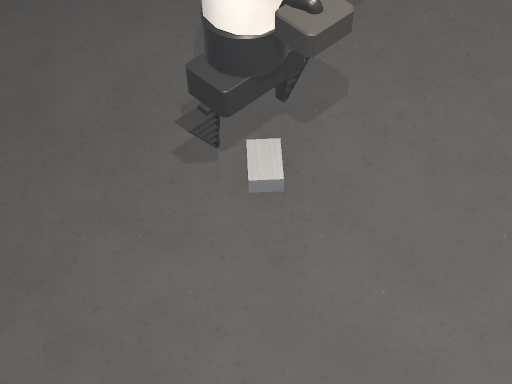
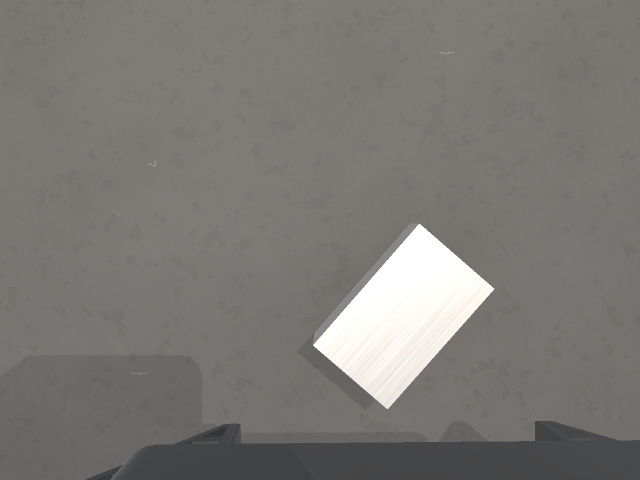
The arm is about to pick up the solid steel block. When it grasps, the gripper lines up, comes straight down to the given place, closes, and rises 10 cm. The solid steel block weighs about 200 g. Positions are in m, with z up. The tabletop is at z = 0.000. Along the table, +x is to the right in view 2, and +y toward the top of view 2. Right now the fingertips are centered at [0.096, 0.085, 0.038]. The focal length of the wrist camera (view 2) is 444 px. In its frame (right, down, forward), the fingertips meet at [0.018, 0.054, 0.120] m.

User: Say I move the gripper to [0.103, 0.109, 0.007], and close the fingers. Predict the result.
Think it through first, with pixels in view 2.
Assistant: Open fingertips: [280, 327] and [514, 324]
Their height above the table: 0.007 m
Way in: clear.
The fingers overlap it by 0.010 m from their tips.
Width at the pads: 0.049 m
Once gripped, the pads press on it about 5° from head-on.
Weight: about 200 g
Center of mass: [399, 312], 0.006 m horizontally from the middle of where it's gripped
The pads can hold that.
Answer: It's held firmly, and lifts cleanly.

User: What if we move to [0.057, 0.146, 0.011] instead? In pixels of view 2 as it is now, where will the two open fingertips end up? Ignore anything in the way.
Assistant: [138, 218] and [379, 215]

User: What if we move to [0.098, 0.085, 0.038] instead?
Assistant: [251, 443] and [545, 440]

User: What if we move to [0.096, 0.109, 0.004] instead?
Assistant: [259, 326] and [489, 323]
